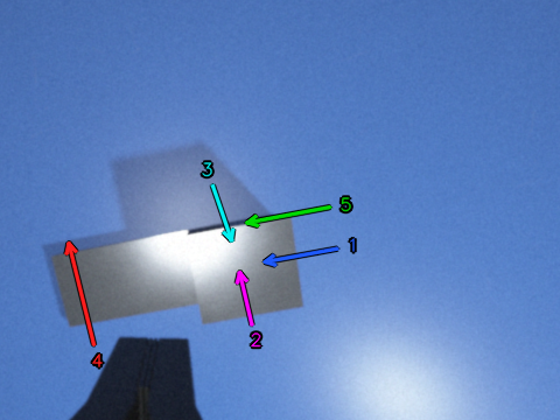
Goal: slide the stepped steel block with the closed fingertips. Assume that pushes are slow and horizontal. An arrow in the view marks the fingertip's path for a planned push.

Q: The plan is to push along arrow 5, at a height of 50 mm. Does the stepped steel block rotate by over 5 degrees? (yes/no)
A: yes
